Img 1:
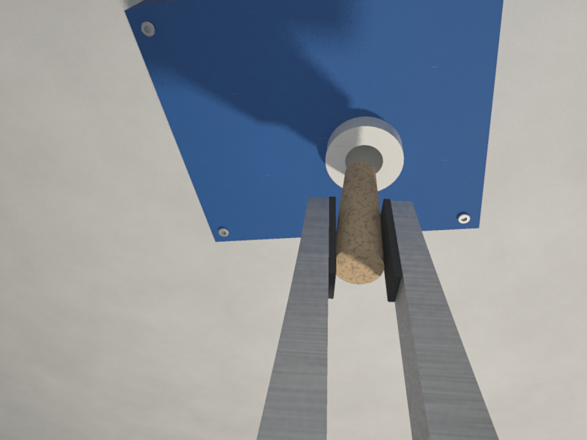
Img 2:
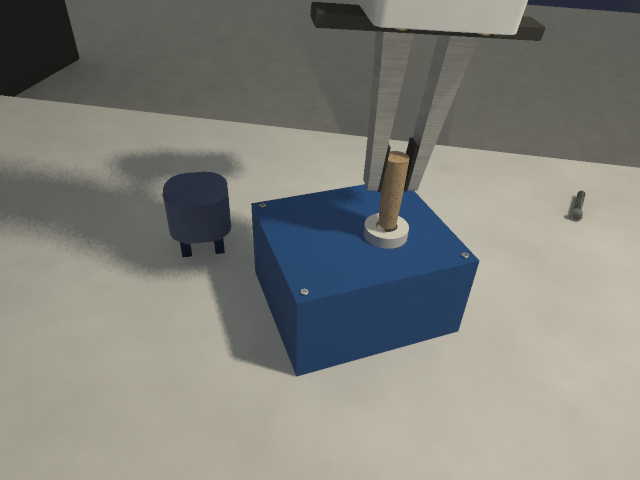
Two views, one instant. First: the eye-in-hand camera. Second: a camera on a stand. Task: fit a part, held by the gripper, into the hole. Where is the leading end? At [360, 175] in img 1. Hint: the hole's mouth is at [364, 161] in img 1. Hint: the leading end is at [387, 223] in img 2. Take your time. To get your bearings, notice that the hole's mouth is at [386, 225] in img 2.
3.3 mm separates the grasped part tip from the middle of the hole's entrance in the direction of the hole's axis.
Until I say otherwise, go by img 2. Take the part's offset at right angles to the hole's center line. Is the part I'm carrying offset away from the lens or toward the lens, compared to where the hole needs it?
It's offset toward the lens.
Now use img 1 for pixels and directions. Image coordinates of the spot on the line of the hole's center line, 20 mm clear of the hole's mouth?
[363, 199]
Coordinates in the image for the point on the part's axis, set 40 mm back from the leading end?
[358, 266]
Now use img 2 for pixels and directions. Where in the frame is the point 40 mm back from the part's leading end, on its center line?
[397, 157]
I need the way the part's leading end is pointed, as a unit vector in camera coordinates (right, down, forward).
[-0.03, 0.79, 0.61]
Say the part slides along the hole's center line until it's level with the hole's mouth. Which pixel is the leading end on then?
[386, 228]
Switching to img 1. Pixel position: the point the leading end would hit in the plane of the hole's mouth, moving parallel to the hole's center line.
[360, 169]
